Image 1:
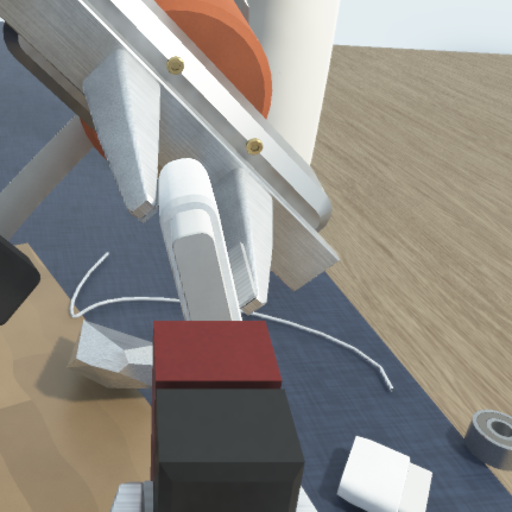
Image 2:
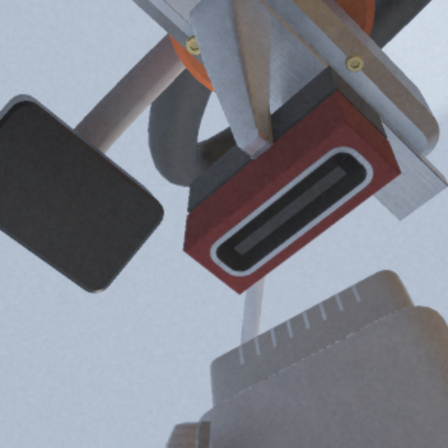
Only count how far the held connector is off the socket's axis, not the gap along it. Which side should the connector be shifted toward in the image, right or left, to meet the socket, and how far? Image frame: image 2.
Left, 1 mm

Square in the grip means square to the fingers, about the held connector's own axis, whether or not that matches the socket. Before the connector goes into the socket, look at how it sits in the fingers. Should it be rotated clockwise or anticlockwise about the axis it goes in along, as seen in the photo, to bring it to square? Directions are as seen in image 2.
It should be rotated clockwise.

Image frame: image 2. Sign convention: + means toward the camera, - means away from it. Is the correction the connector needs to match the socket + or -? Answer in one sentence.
The correction is +.

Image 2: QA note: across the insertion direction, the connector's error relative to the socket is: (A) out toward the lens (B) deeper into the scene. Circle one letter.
B

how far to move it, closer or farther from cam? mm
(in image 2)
closer, 4 mm

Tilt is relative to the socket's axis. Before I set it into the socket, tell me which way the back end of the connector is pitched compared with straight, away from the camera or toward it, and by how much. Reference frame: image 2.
Toward the camera by 3°

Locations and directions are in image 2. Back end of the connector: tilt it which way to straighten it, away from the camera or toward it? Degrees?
Away from the camera, 3°

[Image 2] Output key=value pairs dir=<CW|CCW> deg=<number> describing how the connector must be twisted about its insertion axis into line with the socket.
dir=CCW deg=14

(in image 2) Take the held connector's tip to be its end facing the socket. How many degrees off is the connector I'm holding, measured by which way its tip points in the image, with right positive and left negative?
-6°

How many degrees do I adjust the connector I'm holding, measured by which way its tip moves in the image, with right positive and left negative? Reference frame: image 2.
6°
